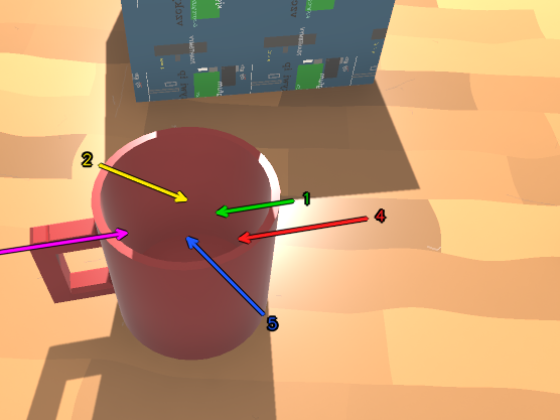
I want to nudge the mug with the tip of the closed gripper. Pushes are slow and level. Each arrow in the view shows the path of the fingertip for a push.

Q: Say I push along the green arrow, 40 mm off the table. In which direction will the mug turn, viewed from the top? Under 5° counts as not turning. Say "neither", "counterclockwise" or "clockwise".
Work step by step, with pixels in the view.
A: The push goes from (292, 201) to (218, 212).
In the view, it goes mostly left.
The center of mass is at (177, 257). Projected to the push's height, it's at (176, 246).
The push's line passes above the center of mass.
Pushing left, above the center of mass, turns it counterclockwise.
Answer: counterclockwise
